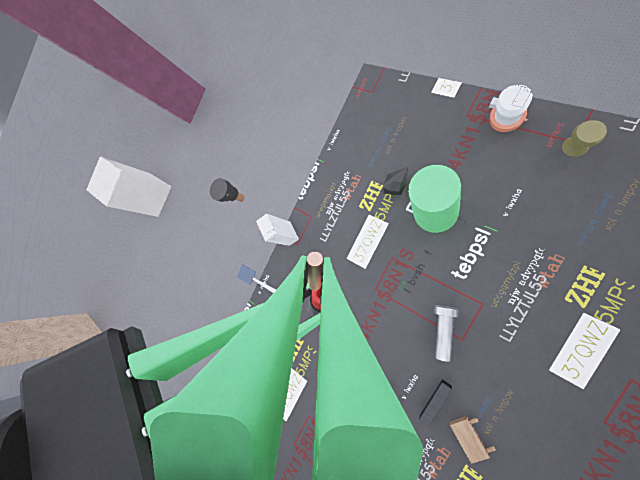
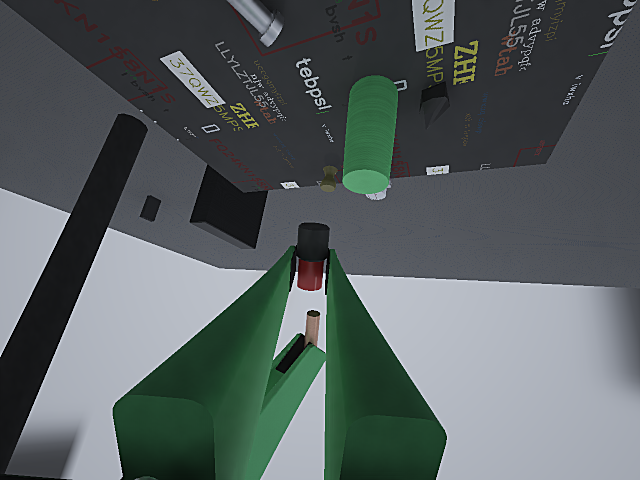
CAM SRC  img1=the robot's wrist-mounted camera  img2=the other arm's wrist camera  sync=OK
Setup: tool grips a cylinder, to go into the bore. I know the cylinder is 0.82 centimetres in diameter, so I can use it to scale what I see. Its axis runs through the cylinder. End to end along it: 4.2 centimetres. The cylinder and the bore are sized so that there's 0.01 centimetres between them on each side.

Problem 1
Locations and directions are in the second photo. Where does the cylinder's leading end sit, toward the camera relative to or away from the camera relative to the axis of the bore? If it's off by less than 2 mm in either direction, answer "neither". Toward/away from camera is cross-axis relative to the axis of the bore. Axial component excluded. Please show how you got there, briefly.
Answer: The second photo: tip at [313, 313], bore at [309, 285]
The first photo: tip at [314, 284], bore at [322, 293]
Let g be the gap along the axis, d the offset away from the second photo's camera, and s the offset to the right in the second photo
s ≈ 3.9 mm
In the second photo it looks 16.3 mm out along the axis: 0.92 g - 0.39 d = 16.3
In the first photo it looks -5.9 mm across the axis (right is positive): 0.79 d - 0.61 s = -5.9
Solving: g = 15.8 mm, d = -4.5 mm
Answer: Toward

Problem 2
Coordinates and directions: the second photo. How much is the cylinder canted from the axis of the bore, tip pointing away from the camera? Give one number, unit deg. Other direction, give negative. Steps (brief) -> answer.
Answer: Tip at [313, 313]
10 mm back along its center line: [312, 328]
If it were straight, that would be at [312, 328]
The difference has a component of 0.0 px toward the camera
At about 0.9 px/mm, that's 0.0 / 0.9 = 0.0 mm
Its back end leans asin(0.0 / 10) = 0° that way
Answer: 0

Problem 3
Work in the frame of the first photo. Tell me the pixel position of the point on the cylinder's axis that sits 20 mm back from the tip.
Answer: [314, 273]

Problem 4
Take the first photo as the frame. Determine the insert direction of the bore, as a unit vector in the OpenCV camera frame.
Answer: [-0.03, 0.47, 0.88]

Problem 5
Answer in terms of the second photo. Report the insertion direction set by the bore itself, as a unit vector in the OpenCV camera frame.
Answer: [0.09, -0.97, -0.23]

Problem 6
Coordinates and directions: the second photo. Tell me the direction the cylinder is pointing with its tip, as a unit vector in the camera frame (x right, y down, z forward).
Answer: [0.09, -0.97, -0.23]

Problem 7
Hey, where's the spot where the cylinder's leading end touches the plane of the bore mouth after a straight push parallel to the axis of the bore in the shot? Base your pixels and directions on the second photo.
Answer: [315, 289]

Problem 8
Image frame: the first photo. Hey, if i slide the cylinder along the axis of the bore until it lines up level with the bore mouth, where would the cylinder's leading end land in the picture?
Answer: [314, 291]

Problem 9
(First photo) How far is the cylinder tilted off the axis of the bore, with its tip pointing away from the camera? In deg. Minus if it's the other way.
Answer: 0
